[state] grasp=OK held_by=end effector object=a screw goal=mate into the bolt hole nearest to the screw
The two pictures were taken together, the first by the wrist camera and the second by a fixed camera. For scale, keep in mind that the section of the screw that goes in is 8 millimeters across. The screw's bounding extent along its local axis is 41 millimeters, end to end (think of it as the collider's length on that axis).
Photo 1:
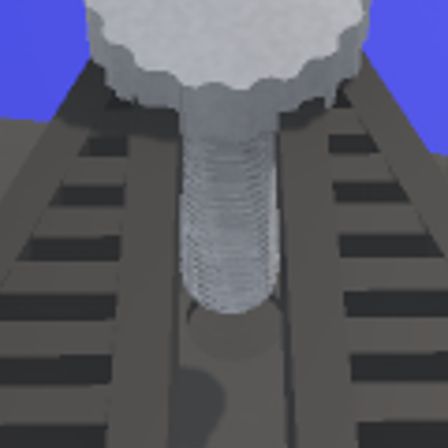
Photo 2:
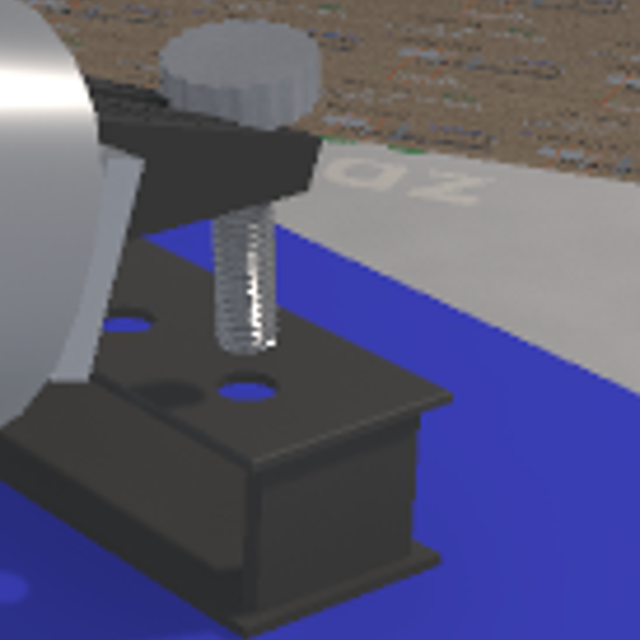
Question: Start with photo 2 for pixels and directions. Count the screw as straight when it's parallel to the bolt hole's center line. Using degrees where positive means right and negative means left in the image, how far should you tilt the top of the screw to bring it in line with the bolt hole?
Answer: 3°
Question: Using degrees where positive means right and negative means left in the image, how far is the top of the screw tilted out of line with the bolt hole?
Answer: -3°
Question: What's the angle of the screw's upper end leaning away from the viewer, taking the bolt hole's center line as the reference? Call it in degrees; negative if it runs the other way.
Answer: -6
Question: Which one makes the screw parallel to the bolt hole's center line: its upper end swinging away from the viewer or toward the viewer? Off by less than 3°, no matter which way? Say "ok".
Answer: Away
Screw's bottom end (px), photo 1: x=230, y=272
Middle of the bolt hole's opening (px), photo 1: x=235, y=319
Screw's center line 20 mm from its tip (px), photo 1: x=228, y=140
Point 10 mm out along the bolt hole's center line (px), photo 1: x=231, y=248
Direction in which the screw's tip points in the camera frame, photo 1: [0.01, 0.57, 0.82]
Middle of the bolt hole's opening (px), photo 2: x=246, y=385
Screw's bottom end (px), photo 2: x=246, y=338
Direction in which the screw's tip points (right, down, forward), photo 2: [0.13, 0.83, 0.54]
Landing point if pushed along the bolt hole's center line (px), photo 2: x=244, y=385
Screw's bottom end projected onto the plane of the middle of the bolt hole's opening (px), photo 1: x=233, y=320
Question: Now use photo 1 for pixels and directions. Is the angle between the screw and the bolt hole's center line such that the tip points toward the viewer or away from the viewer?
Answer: Away
